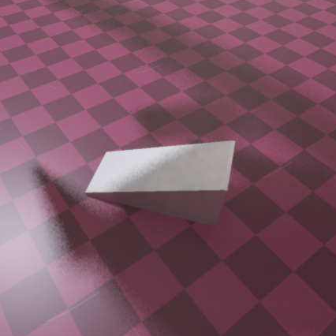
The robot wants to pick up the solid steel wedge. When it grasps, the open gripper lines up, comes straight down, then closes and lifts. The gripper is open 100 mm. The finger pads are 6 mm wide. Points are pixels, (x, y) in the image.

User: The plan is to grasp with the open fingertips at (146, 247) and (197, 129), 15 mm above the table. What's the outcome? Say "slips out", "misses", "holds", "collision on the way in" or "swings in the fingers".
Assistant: holds
